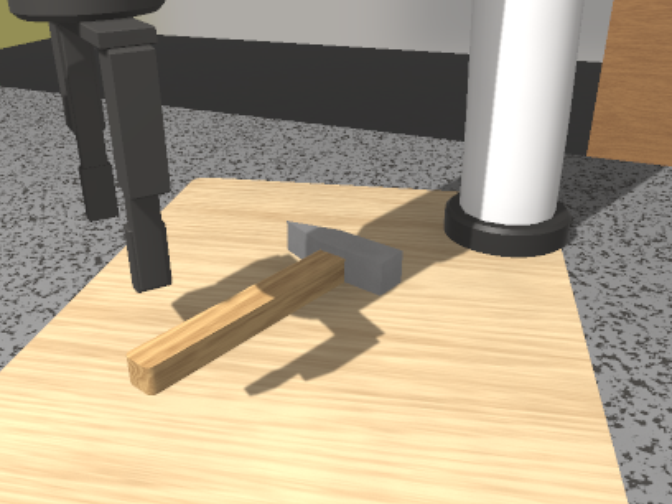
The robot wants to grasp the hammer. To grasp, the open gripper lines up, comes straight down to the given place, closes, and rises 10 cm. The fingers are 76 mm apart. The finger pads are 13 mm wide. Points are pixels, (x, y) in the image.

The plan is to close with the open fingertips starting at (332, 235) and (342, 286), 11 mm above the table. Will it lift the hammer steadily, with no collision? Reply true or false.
true
